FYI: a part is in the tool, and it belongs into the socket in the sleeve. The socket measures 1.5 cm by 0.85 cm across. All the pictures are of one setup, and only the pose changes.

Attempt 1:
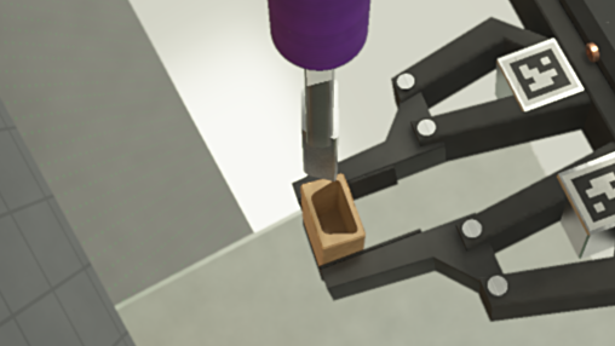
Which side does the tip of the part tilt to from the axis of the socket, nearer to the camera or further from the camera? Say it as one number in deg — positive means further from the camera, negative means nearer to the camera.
0

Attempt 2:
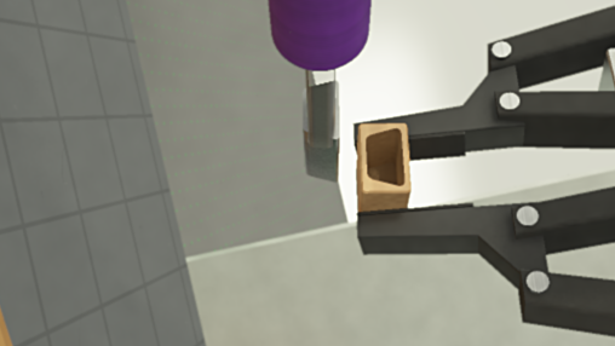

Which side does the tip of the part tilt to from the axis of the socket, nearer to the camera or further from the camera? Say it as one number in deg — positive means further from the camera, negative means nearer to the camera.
0

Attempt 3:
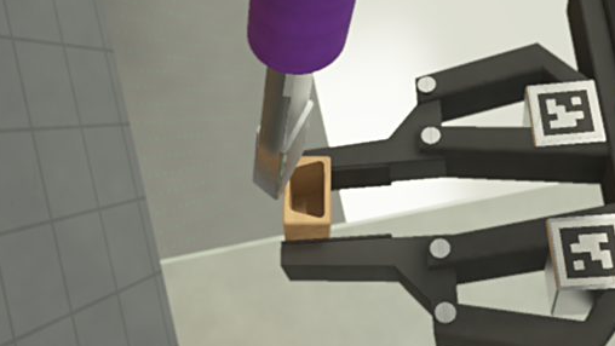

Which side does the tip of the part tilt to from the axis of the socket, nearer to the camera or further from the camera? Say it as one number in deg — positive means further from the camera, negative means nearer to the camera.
-3

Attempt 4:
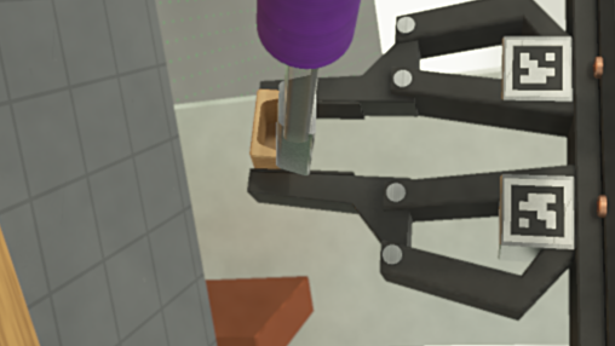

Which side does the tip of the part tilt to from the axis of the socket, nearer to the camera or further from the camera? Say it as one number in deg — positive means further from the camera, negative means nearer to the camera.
-8

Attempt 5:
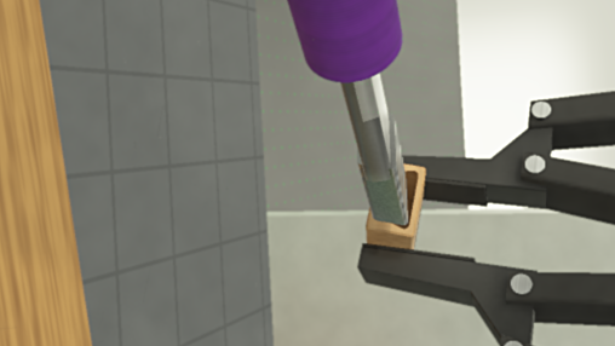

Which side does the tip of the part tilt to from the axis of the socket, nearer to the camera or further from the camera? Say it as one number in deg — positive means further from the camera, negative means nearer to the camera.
-11

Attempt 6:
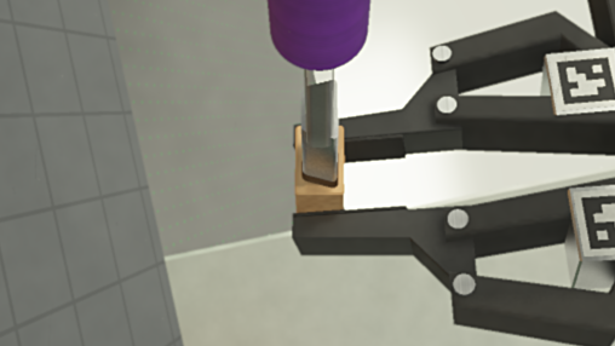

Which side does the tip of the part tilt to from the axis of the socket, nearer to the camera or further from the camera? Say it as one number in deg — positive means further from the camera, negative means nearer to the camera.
0

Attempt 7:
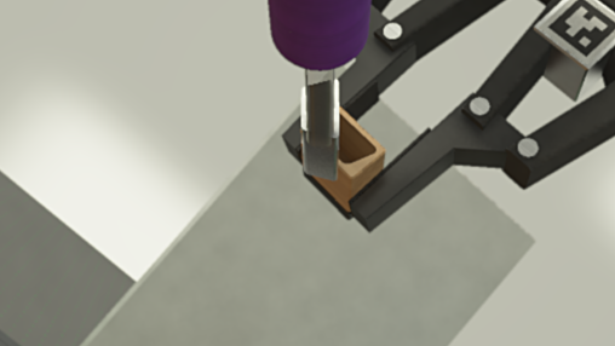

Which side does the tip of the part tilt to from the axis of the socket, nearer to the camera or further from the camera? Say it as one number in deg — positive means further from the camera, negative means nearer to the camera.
0
